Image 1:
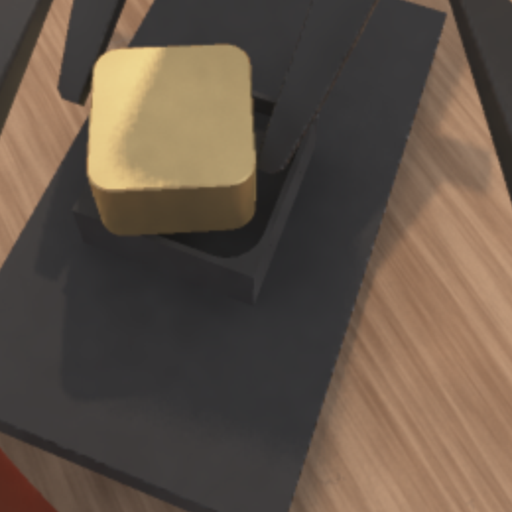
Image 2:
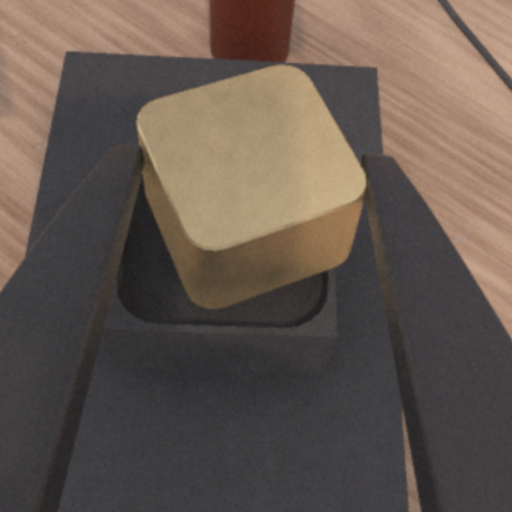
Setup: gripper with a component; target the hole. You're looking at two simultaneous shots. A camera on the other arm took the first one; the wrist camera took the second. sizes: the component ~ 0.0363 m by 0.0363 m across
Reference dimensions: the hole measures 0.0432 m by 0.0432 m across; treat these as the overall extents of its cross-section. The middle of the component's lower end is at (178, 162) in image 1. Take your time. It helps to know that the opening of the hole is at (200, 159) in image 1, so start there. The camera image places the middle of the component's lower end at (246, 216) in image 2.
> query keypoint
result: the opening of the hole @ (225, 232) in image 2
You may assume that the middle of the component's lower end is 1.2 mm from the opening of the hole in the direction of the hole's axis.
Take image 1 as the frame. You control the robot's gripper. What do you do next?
Twist the component 24° clockwise, as seen from its tail end. Move the component 5.4 mm right. Then push it straight in.
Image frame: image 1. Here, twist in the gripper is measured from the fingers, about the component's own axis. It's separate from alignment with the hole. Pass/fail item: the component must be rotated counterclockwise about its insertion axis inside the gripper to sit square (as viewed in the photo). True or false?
False
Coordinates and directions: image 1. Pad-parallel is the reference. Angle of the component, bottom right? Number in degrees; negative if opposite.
1
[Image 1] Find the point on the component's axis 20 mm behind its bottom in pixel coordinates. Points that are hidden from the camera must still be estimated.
(173, 122)
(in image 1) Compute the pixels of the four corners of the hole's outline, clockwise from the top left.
(157, 63), (311, 115), (249, 269), (80, 206)
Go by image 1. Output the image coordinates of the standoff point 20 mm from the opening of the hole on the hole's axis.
(196, 119)
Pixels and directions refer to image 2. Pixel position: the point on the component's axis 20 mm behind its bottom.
(250, 162)
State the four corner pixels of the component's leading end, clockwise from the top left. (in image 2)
(140, 177), (288, 131), (357, 257), (198, 315)
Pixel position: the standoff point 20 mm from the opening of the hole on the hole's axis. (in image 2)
(227, 179)
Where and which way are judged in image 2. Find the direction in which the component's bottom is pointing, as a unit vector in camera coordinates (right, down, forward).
[-0.07, 0.55, 0.83]
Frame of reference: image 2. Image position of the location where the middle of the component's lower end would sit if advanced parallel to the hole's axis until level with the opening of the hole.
(246, 219)
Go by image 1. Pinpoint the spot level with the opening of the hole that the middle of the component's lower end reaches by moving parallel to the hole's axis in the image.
(179, 164)
